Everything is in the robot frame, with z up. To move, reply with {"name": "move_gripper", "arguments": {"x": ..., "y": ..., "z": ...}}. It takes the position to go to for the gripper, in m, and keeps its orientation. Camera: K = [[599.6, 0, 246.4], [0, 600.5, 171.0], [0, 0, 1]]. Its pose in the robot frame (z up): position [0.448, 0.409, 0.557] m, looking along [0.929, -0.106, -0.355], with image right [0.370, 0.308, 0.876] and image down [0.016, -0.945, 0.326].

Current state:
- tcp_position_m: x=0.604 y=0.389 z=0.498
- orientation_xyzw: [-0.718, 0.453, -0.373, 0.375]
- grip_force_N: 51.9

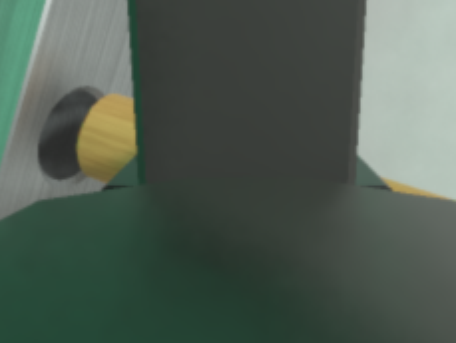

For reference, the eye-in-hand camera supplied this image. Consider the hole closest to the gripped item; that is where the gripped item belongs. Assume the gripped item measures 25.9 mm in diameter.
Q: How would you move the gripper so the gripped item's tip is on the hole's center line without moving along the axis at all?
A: {"name": "move_gripper", "arguments": {"x": 0.606, "y": 0.385, "z": 0.498}}
